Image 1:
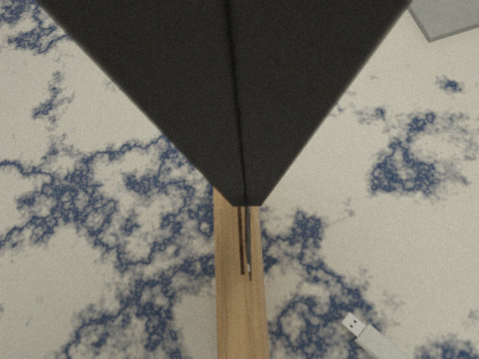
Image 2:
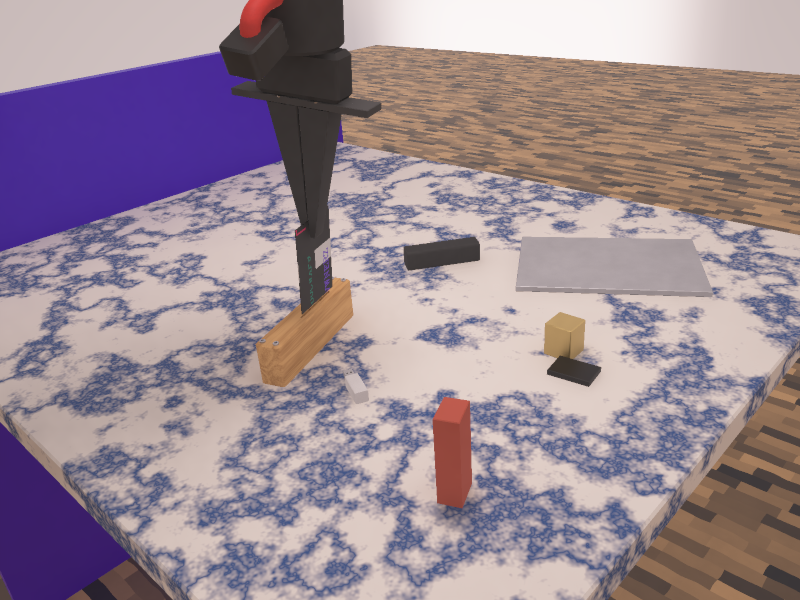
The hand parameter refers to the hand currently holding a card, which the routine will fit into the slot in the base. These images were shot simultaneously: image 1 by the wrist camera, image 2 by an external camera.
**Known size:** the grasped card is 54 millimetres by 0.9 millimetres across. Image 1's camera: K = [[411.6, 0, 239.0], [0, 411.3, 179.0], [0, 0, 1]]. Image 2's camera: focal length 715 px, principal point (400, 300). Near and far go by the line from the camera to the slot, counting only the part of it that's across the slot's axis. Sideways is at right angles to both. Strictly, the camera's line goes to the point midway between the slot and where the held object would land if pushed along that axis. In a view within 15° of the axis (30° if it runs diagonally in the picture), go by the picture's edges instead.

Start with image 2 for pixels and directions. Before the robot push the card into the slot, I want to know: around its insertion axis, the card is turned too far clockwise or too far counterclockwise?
Too far clockwise
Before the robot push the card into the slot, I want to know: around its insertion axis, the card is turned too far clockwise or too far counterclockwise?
Too far clockwise
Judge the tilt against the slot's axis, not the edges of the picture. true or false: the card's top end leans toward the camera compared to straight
true
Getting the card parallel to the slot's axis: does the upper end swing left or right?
Left
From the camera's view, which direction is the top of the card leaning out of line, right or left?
Right
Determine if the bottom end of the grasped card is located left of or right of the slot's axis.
Right
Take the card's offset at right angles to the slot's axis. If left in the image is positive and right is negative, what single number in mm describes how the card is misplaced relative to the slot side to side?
-2.4 mm
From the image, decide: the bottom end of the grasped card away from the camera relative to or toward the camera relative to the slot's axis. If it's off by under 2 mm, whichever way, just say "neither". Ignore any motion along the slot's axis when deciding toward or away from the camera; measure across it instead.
Toward
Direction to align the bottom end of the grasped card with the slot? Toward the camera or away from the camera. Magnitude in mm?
8.7 mm away
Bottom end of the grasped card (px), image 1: (250, 233)
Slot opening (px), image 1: (240, 228)
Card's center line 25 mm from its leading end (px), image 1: (249, 221)
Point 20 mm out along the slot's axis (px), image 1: (234, 217)
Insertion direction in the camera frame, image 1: [0.15, 0.41, 0.90]
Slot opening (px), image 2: (315, 304)
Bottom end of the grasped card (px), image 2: (317, 300)
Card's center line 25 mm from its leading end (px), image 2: (316, 277)
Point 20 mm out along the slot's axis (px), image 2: (312, 285)
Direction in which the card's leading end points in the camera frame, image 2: [-0.01, 0.84, 0.55]
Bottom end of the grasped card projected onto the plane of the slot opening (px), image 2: (318, 307)
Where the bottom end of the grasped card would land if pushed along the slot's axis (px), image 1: (252, 237)
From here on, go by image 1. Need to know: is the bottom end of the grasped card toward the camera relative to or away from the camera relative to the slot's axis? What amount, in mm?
8.0 mm toward
